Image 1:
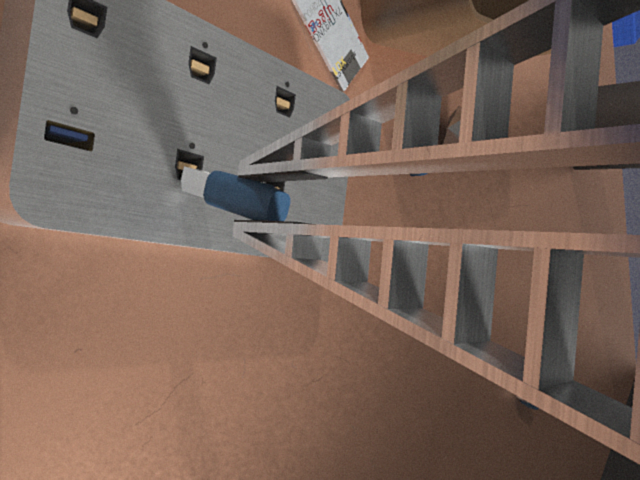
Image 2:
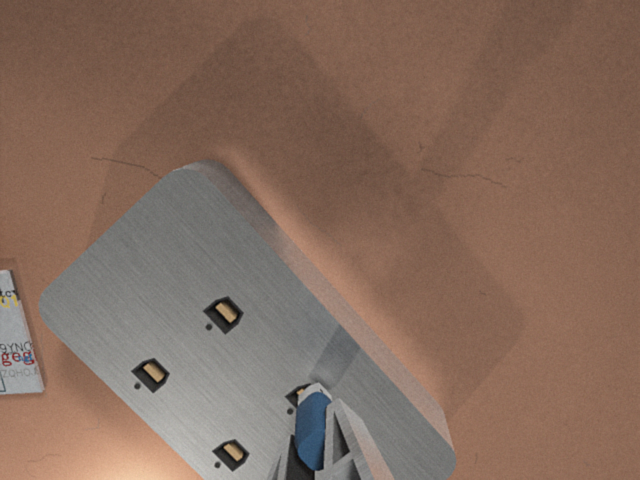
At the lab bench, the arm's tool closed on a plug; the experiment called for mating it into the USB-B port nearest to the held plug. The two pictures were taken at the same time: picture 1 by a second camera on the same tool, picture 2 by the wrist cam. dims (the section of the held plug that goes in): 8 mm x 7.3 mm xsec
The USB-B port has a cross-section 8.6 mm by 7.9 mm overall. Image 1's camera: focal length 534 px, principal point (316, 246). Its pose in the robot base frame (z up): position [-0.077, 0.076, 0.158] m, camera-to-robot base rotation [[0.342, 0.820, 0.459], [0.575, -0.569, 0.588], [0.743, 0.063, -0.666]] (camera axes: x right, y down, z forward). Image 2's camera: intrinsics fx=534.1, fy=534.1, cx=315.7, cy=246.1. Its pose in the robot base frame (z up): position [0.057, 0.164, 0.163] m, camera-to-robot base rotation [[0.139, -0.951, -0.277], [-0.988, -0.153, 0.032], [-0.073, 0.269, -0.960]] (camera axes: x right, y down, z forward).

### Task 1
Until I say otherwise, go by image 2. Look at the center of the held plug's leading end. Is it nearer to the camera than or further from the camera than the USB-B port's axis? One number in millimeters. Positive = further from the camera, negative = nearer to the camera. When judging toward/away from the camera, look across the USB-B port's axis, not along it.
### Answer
-3
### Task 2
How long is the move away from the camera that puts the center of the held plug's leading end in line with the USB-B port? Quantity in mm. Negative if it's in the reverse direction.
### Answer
3
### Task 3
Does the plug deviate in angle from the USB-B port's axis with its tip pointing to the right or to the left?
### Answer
left
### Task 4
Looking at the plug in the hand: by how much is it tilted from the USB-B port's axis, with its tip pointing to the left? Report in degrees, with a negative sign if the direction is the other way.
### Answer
3
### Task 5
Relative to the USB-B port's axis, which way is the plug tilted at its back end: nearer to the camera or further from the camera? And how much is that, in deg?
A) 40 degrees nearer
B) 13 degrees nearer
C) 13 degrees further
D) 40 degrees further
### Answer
B
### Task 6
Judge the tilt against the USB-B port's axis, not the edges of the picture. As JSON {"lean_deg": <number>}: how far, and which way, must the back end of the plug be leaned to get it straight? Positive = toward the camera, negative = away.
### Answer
{"lean_deg": -13}
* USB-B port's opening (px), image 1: (189, 167)
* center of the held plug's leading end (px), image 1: (191, 180)
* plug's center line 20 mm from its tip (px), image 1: (235, 194)
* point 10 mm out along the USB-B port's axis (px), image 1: (208, 166)
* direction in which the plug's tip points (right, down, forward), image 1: [-0.77, -0.27, 0.58]
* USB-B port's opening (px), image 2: (306, 399)
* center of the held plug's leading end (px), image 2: (316, 396)
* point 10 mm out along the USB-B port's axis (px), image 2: (303, 417)
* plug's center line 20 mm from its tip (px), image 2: (317, 422)
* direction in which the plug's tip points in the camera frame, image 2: [-0.01, -0.06, 1.00]
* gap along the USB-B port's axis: 2 mm
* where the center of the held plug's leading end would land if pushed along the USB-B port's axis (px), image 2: (316, 392)
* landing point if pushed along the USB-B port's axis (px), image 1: (186, 180)
